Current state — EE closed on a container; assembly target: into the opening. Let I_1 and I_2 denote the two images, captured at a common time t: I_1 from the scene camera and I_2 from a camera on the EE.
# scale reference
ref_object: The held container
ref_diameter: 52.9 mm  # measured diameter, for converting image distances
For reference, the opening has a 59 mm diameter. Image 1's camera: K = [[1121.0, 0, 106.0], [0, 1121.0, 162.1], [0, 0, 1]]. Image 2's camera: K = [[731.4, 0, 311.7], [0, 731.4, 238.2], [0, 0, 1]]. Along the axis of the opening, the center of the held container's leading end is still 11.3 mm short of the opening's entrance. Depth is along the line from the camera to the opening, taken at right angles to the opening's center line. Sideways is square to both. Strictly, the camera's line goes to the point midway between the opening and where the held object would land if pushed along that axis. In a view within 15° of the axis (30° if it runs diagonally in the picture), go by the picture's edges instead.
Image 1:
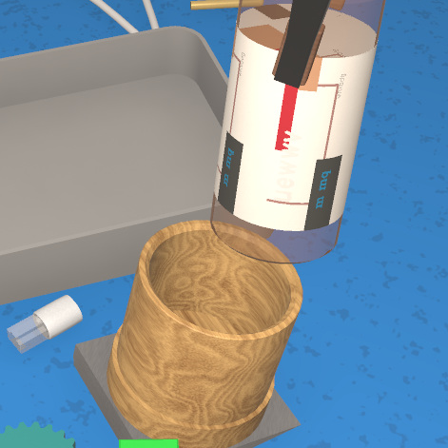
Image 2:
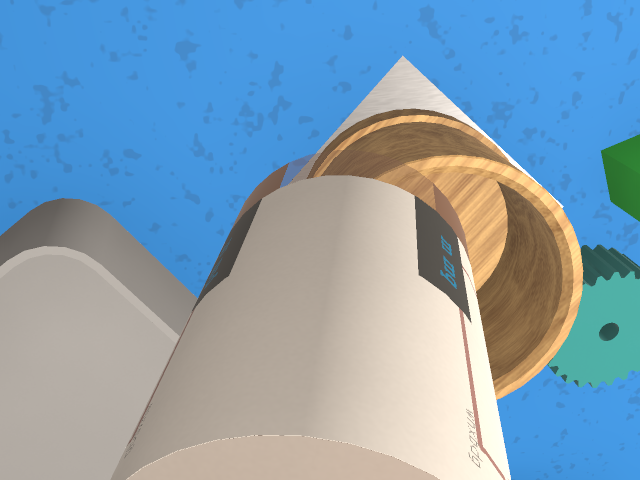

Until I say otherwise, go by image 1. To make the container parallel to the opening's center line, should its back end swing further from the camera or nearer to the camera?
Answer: nearer
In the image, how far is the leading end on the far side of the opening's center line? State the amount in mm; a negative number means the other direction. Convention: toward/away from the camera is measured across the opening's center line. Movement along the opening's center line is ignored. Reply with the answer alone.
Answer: 24.4
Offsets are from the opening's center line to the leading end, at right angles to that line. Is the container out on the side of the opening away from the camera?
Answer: Yes
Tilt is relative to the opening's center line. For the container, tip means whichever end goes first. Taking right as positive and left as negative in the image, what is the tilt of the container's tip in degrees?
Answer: 8.1°
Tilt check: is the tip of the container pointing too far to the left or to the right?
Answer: right
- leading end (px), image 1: (273, 230)
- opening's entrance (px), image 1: (221, 276)
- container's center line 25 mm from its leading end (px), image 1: (281, 178)
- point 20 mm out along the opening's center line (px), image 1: (232, 240)
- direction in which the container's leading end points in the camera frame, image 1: [-0.07, 0.87, 0.48]
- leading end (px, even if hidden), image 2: (347, 258)
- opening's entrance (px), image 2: (446, 291)
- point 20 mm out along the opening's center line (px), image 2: (463, 325)
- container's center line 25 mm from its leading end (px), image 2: (339, 317)
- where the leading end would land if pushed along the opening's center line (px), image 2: (344, 243)
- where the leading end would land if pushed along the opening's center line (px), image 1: (266, 250)
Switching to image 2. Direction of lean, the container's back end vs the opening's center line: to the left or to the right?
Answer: left
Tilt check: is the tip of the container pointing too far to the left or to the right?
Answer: right
